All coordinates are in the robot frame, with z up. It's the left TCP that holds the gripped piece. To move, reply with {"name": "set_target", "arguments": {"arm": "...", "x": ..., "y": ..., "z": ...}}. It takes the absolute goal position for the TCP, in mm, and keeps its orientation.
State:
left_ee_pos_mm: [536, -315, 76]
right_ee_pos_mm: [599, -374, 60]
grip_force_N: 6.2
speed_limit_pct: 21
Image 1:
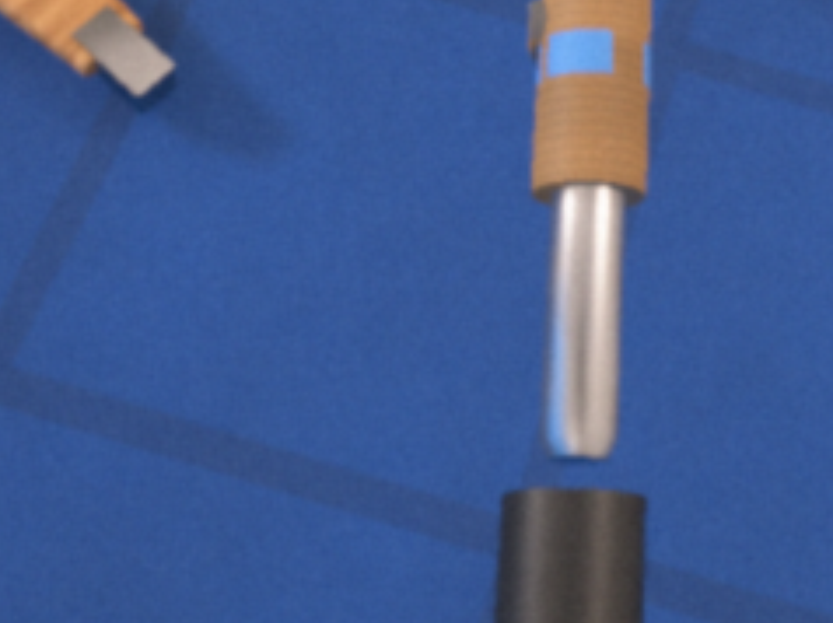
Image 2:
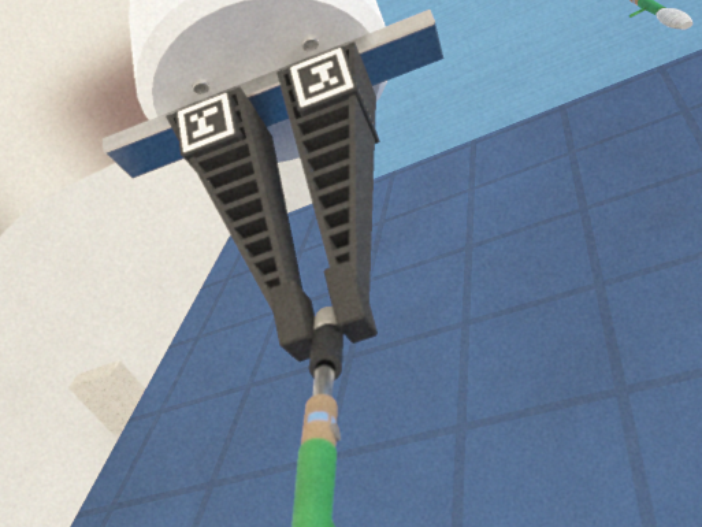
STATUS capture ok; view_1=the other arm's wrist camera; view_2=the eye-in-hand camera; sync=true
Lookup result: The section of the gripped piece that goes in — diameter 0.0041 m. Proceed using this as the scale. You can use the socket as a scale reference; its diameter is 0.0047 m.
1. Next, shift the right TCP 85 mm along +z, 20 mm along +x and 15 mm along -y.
{"name": "set_target", "arguments": {"arm": "right", "x": 619, "y": -389, "z": 145}}
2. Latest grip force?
6.2 N
